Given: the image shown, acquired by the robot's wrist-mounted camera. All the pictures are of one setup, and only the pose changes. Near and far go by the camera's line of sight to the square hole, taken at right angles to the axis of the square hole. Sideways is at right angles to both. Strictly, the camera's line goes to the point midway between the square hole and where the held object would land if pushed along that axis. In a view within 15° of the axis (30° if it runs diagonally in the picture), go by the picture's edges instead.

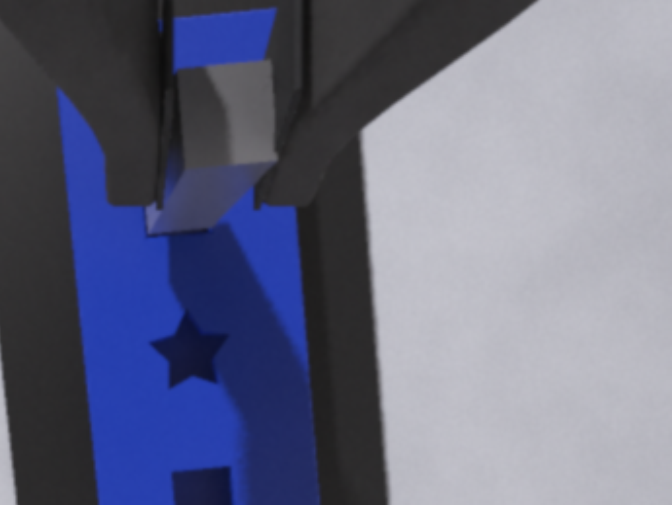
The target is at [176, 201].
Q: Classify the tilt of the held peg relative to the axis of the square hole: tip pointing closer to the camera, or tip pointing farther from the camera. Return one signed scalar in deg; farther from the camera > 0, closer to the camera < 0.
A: 6
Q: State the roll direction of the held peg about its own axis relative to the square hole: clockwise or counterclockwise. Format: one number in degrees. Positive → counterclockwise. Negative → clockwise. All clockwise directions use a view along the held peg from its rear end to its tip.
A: 0

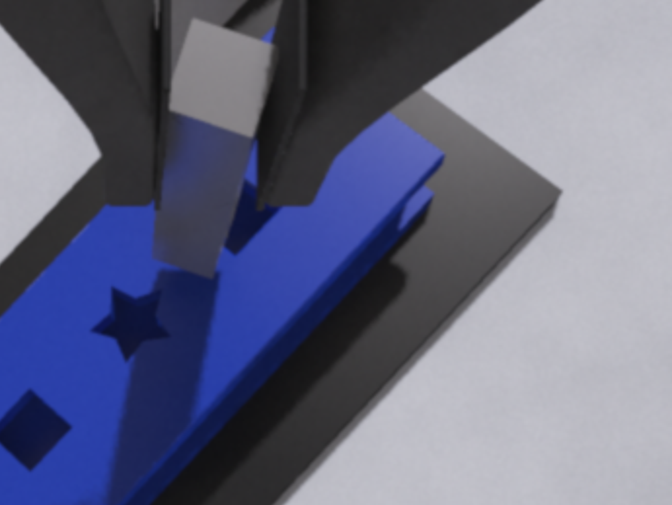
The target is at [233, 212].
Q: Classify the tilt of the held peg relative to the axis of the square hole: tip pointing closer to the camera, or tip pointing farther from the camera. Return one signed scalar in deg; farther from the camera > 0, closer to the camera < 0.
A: 9
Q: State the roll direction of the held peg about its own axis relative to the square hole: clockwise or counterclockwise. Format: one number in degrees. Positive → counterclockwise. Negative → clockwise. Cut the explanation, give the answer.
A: 25

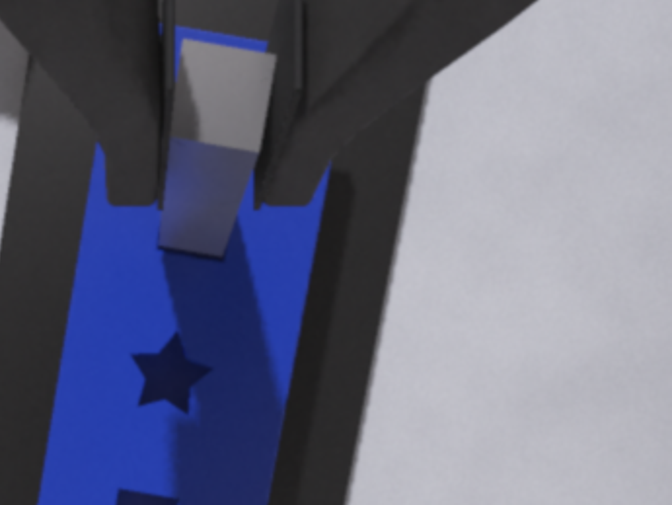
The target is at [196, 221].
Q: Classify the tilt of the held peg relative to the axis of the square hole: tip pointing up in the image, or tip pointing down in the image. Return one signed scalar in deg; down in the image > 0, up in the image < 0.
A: 0
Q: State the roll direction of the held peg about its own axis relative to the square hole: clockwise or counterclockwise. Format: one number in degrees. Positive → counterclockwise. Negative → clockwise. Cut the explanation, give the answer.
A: 0

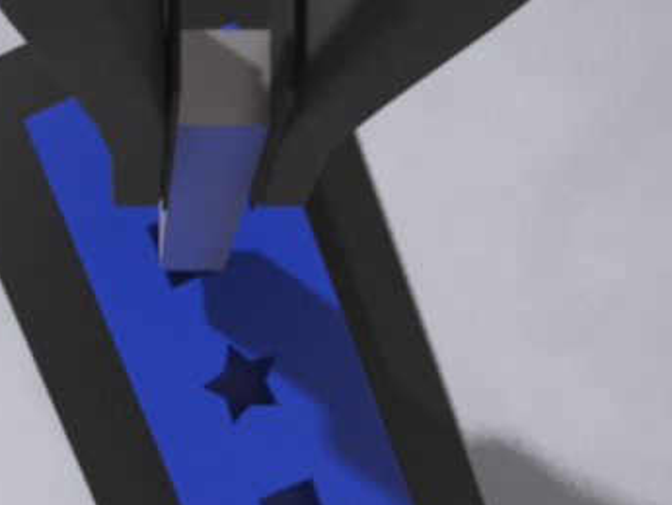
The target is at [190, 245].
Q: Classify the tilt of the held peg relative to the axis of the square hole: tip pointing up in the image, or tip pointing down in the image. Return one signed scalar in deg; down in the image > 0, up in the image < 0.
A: 11
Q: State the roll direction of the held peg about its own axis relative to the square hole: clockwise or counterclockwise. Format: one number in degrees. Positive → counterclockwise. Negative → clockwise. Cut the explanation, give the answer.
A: -23

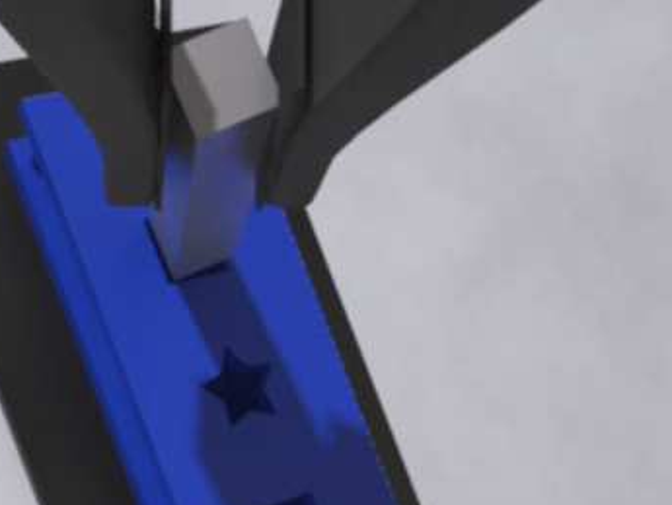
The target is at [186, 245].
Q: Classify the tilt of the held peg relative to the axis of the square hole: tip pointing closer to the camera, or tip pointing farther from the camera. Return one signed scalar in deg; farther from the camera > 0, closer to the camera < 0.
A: 17
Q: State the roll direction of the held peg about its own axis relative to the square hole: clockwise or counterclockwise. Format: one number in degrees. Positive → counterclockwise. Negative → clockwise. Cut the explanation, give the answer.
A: 2

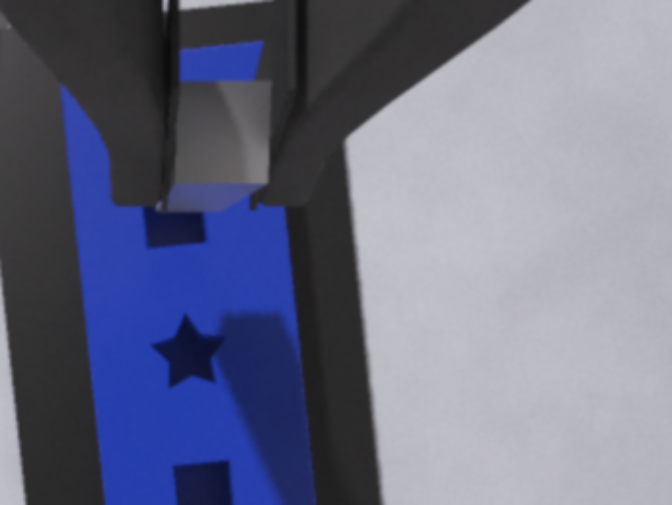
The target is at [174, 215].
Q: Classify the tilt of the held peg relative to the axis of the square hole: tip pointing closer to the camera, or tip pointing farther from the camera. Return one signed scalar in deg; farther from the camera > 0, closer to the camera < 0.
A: 16
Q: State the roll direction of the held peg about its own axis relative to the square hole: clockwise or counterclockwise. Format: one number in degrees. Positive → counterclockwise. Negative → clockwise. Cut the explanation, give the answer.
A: -6

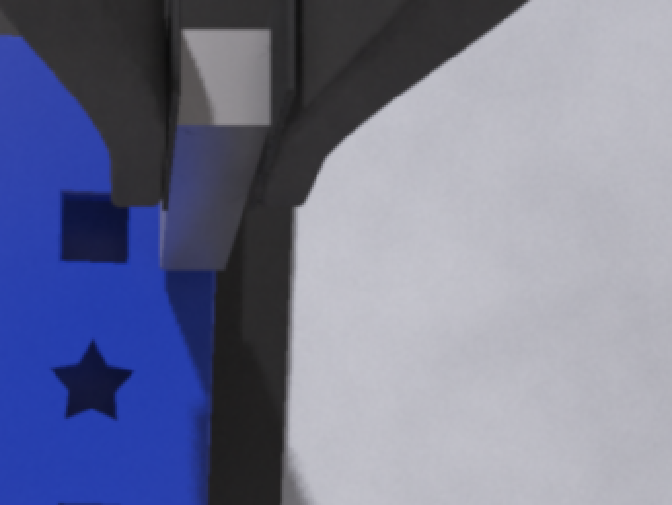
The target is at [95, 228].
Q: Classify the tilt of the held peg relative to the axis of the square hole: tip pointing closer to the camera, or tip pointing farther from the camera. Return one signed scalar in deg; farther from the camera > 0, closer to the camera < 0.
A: -4
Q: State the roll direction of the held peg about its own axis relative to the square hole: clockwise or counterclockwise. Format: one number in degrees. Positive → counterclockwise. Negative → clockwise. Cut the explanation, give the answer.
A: 1

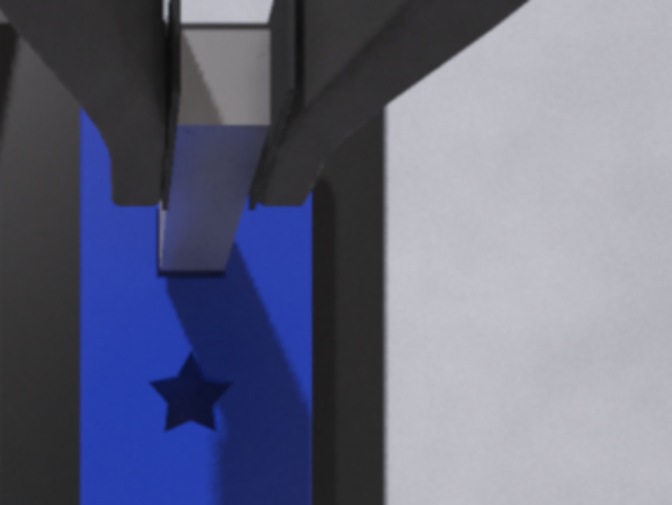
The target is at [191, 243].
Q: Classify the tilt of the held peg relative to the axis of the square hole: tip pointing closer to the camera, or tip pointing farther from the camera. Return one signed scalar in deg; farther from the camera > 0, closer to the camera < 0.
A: 0
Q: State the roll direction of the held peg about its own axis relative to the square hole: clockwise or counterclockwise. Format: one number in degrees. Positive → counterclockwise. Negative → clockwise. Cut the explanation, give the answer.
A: 0
